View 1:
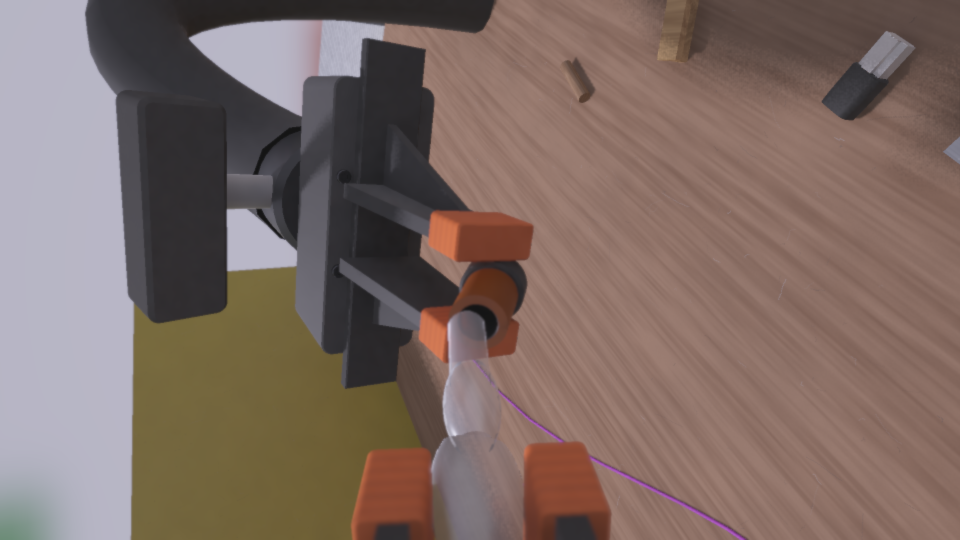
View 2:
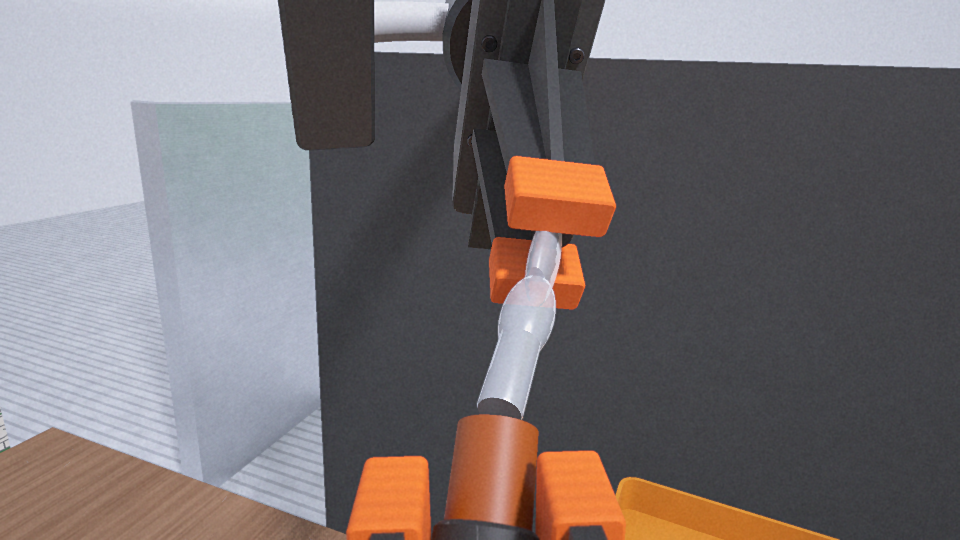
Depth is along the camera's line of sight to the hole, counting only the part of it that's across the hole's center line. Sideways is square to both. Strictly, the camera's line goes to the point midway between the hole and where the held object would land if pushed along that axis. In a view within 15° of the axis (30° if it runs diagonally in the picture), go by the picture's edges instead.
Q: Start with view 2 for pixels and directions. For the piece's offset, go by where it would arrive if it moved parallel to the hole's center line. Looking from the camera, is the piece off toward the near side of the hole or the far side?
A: Near side
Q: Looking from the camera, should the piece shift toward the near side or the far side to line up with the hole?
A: Far side
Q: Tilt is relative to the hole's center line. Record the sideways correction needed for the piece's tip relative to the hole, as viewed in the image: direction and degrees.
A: Right, 9°
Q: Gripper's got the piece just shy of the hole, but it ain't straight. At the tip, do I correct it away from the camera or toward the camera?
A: Away
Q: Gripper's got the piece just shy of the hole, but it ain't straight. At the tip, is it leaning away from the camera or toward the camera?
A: Toward
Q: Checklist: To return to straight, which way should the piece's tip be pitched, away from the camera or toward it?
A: The tip should be pitched 16° away from the camera.
